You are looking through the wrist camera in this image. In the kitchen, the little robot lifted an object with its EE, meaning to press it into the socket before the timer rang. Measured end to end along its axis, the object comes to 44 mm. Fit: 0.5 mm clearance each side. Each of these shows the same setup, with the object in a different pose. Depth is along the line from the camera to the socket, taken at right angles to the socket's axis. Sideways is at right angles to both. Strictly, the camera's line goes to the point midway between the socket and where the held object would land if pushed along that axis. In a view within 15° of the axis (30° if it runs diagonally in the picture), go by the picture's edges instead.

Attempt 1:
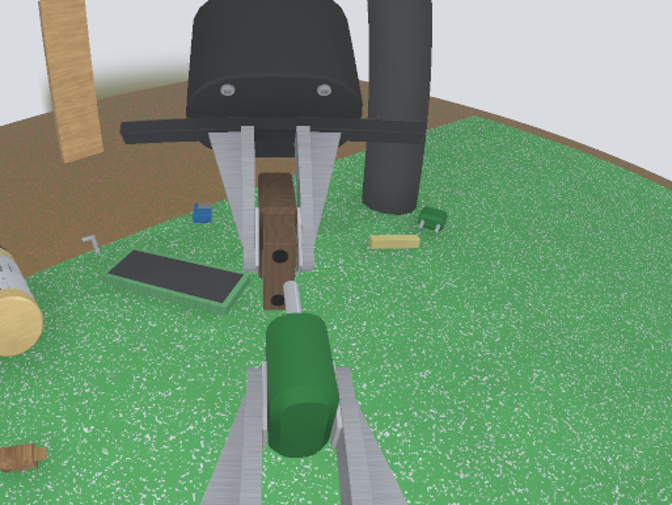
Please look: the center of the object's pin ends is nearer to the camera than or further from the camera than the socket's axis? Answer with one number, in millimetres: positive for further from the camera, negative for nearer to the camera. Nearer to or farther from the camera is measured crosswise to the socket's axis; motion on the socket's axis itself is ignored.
1.2

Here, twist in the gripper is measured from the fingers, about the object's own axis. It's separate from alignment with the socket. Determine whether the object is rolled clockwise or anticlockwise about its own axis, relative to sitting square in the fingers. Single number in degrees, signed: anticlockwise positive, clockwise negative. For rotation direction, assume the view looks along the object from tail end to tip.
0

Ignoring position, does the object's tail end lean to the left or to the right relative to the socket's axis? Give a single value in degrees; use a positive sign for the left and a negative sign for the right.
-2

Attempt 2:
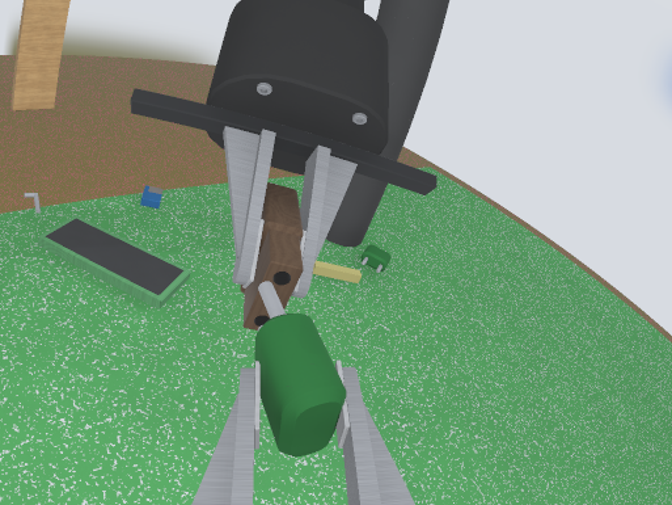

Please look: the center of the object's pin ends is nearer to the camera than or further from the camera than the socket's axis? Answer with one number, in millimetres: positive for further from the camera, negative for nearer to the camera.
0.6

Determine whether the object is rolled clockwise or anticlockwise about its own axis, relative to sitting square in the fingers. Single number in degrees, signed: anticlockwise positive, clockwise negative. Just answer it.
0

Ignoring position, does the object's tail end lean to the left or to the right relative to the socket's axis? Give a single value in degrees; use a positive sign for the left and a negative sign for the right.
-16

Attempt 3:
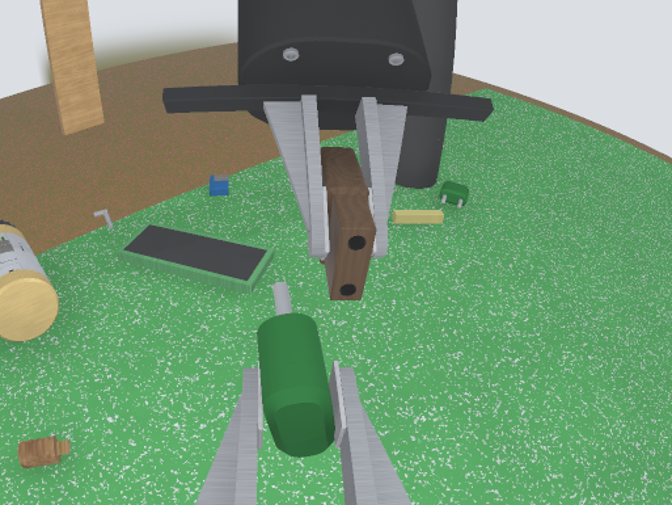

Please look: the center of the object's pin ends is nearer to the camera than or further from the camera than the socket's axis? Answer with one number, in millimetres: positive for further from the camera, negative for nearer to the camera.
10.1

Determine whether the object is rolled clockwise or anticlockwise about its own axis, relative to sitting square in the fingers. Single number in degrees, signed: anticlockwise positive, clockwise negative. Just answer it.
12

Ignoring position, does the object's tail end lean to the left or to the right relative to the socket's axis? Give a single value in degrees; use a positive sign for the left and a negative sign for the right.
-4

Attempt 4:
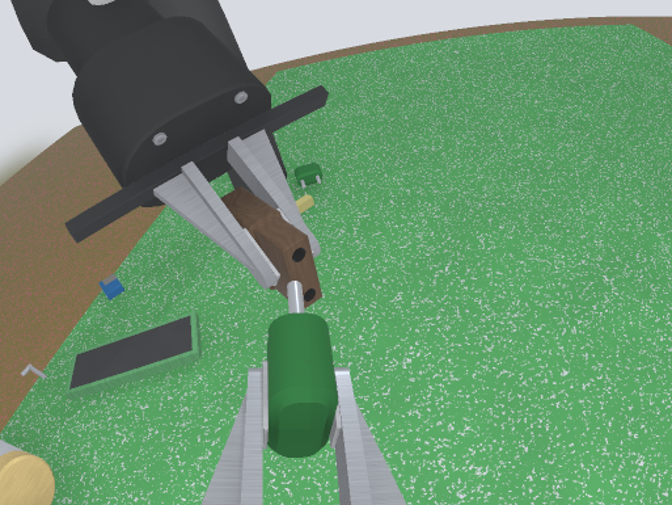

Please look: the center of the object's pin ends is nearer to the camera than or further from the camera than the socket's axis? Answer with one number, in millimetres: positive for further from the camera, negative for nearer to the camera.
-7.9

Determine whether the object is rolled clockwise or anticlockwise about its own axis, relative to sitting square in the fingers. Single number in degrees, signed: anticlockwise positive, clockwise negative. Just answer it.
0

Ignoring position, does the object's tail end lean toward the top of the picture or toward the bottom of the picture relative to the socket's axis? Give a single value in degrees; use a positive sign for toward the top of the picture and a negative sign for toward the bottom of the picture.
-28

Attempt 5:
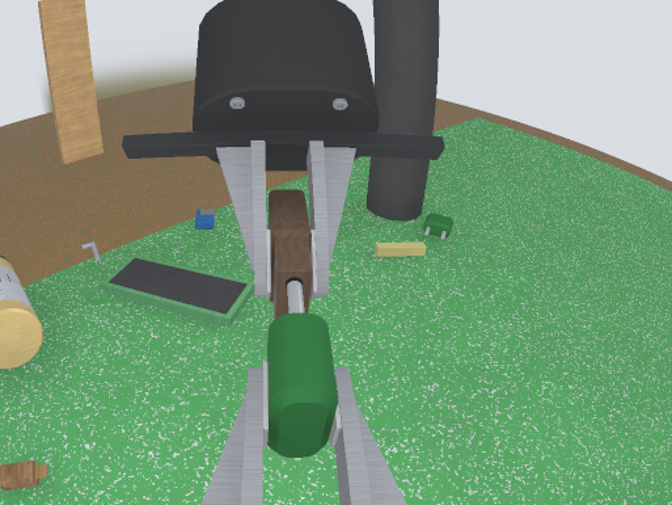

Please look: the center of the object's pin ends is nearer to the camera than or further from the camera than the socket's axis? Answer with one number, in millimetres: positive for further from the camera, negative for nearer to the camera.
0.0

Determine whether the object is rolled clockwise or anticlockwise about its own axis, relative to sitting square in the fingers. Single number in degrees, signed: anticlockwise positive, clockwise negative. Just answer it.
0

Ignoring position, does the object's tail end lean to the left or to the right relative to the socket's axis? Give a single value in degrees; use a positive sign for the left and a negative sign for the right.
0

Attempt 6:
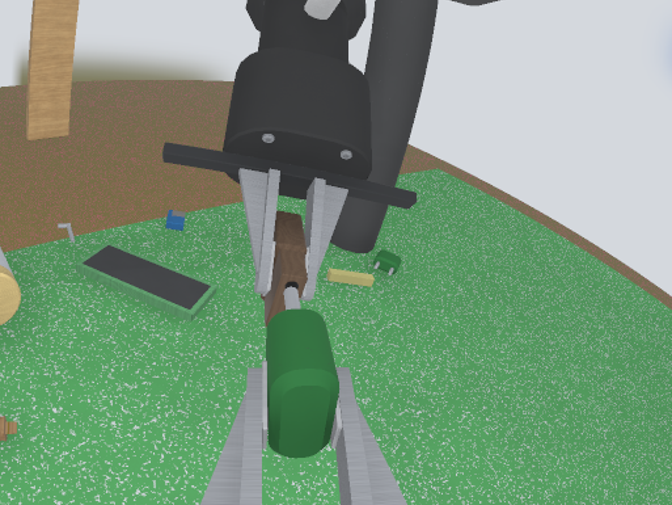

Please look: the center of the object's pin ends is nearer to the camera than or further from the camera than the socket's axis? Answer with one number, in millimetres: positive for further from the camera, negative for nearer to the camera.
-22.8

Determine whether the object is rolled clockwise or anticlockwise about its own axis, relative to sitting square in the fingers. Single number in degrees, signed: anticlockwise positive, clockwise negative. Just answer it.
0

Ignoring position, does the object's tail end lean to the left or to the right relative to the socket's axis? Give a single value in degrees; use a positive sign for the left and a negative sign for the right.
-2

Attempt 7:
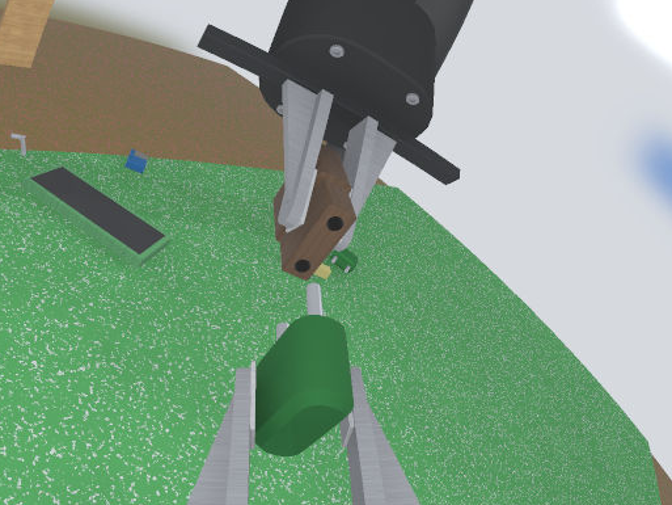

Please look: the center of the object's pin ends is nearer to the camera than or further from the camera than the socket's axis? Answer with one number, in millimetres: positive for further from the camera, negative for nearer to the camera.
11.3

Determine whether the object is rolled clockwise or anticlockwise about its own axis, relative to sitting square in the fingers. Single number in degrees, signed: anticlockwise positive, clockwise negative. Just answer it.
-26

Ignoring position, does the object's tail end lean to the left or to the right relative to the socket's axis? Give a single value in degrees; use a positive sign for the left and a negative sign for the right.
2

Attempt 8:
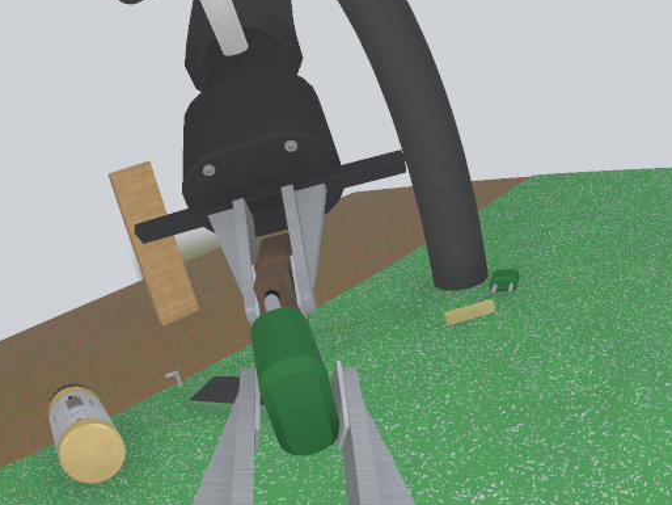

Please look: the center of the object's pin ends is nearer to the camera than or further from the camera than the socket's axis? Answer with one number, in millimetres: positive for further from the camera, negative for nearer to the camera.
-2.7

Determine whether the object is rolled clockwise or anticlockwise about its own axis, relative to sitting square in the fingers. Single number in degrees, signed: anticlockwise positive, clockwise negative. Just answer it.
16

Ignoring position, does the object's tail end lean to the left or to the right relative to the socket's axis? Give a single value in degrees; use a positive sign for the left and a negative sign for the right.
-11
